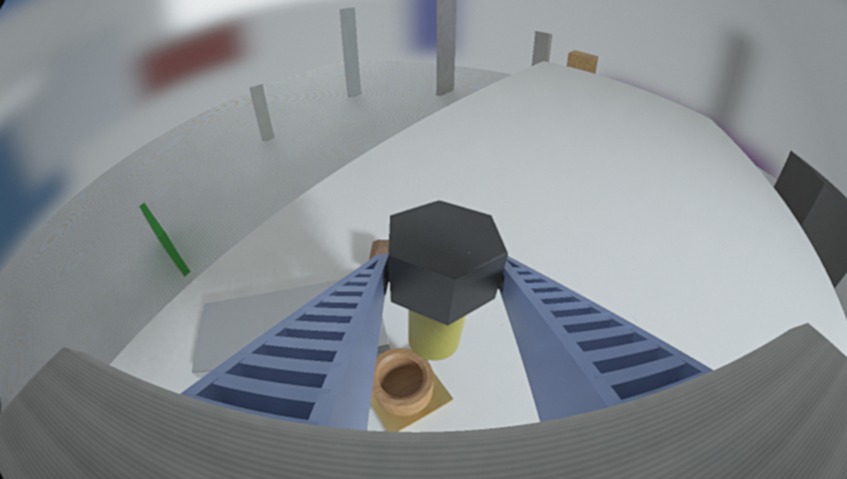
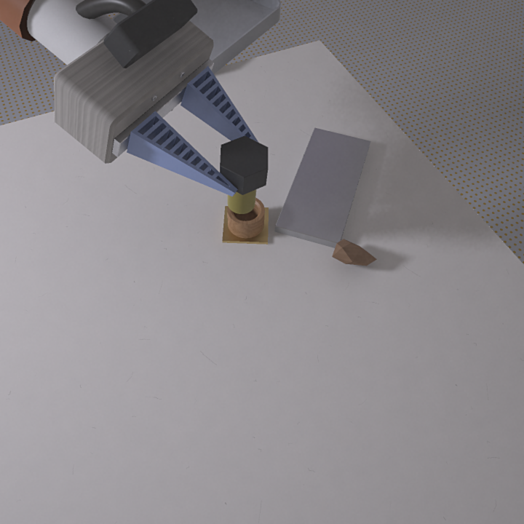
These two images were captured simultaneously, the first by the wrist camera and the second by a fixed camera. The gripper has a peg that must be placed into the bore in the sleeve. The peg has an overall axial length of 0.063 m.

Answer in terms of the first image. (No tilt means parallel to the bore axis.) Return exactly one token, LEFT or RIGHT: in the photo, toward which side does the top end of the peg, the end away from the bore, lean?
RIGHT
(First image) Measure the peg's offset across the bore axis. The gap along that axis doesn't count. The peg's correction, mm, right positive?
-18 mm
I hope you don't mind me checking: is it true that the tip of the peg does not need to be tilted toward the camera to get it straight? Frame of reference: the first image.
Yes
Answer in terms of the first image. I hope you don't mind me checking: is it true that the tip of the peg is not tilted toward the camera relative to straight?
No
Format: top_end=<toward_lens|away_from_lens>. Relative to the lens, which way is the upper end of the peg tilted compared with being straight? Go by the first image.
top_end=away_from_lens
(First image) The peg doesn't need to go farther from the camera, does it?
No, it doesn't.
